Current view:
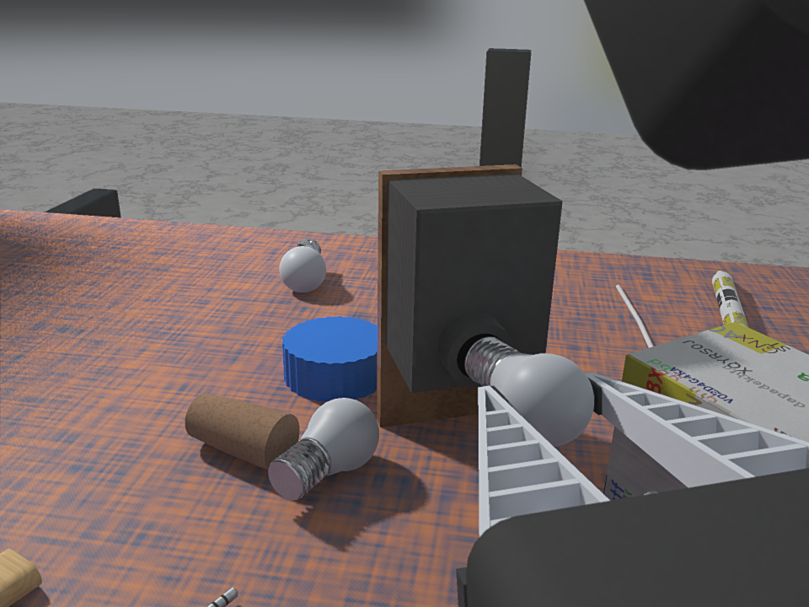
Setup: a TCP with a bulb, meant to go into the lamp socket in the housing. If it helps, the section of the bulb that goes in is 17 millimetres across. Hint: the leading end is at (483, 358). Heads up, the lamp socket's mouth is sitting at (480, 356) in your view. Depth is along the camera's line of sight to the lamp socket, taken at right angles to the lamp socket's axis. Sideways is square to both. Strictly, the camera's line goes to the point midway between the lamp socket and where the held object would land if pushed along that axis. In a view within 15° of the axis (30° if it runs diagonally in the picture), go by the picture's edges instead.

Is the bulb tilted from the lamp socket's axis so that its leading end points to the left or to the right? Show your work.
Leading end at (483, 358)
30 mm back along its center line: (536, 393)
If it were straight, that would be at (518, 403)
The difference has a component of 20.2 px to the right
At about 3.2 px/mm, that's 20.2 / 3.2 = 6.3 mm
Its back end leans asin(6.3 / 30) = 12° that way, so its leading end points to the left
Answer: Left
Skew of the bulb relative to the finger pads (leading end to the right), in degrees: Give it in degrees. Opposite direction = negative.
-16
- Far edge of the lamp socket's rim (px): (493, 372)
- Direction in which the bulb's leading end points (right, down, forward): [-0.46, -0.30, 0.84]
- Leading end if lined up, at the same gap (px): (482, 358)
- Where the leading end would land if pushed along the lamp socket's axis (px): (482, 356)
